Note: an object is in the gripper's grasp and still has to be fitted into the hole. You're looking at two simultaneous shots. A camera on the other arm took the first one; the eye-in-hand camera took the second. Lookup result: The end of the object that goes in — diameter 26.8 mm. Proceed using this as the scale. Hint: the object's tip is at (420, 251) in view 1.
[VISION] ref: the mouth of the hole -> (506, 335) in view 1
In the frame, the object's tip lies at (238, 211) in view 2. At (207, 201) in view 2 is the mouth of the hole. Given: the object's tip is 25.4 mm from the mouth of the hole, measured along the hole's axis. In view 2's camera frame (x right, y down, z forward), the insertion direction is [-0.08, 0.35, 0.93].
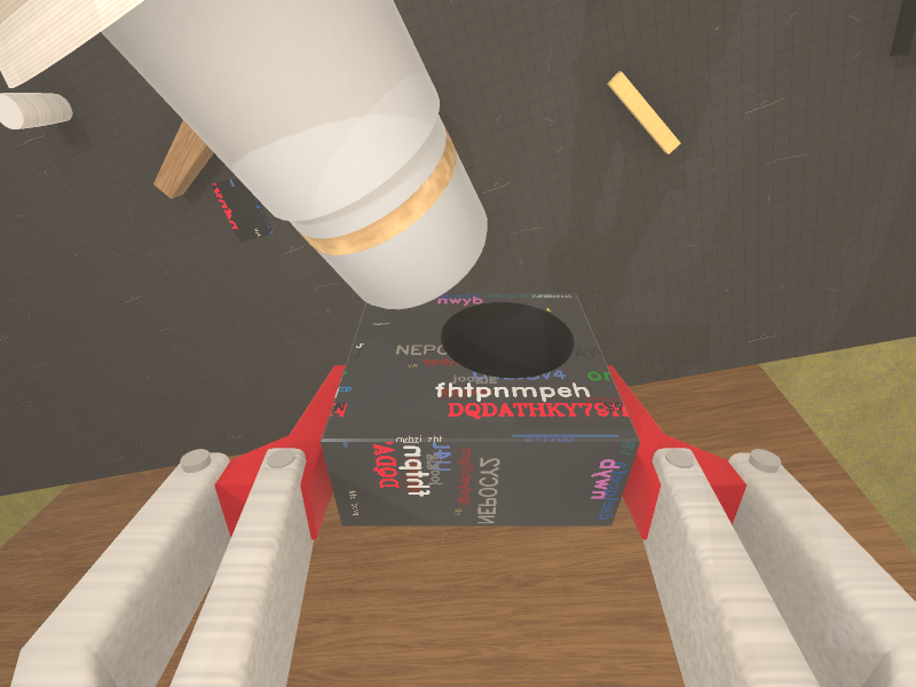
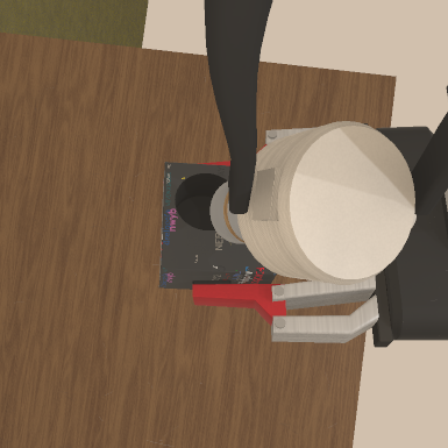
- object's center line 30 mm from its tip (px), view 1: (312, 94)
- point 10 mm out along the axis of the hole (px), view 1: (509, 298)
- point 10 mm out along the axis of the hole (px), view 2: (209, 190)
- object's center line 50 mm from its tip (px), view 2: (305, 207)
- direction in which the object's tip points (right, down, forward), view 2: [-0.36, -0.08, 0.93]
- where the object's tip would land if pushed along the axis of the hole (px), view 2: (229, 237)
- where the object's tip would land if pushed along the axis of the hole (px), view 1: (426, 363)

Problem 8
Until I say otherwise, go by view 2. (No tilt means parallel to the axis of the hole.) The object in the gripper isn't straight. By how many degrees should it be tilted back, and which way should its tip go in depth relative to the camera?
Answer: 20°, tip toward the camera

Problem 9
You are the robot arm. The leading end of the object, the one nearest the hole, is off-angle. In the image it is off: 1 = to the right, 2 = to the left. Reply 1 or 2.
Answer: 2

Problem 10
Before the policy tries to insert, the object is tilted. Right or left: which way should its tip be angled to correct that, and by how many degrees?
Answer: Right, 23 degrees

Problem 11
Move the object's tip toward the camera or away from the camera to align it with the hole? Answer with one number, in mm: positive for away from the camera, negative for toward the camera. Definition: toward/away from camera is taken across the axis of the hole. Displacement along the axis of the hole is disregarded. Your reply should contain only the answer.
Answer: 15

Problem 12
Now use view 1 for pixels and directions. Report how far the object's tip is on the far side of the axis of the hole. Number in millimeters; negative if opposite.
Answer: -11
